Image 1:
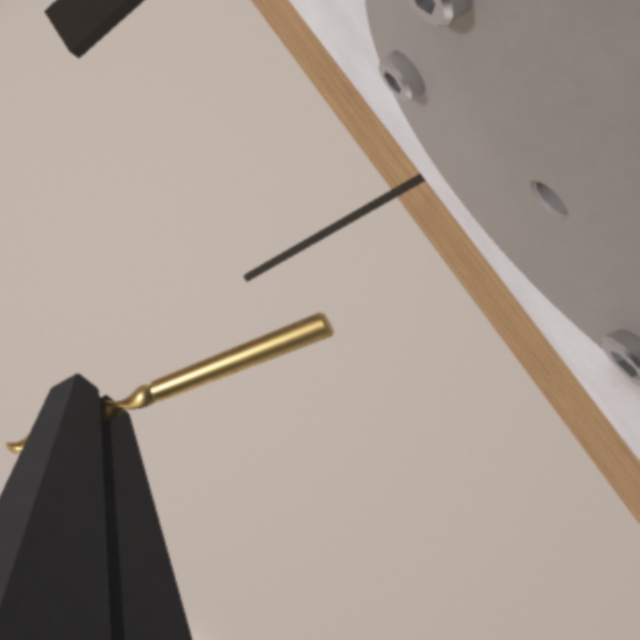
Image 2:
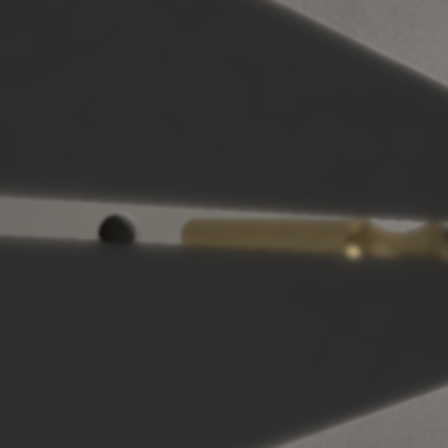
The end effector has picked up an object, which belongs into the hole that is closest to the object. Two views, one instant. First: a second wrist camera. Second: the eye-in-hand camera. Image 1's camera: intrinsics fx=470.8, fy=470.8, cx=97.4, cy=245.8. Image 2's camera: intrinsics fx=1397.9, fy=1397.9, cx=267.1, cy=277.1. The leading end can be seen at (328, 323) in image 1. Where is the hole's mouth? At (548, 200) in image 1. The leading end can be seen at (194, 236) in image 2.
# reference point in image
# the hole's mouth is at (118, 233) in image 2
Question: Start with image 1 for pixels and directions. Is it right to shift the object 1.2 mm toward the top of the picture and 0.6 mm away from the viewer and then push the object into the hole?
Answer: No. Swing the object's rear end 5° toward the bottom of the picture and 6° toward the viewer, pivoting on its leading end. Then make that move, and guide it straight in.
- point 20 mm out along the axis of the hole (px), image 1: (360, 295)
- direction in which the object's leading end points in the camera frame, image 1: [0.75, -0.47, -0.47]
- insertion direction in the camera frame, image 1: [0.77, -0.53, -0.36]
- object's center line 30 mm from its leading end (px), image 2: (402, 242)
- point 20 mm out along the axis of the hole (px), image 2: (188, 239)
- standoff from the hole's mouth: 24.7 mm
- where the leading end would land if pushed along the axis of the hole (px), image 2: (107, 230)
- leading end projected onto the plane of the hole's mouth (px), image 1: (559, 208)
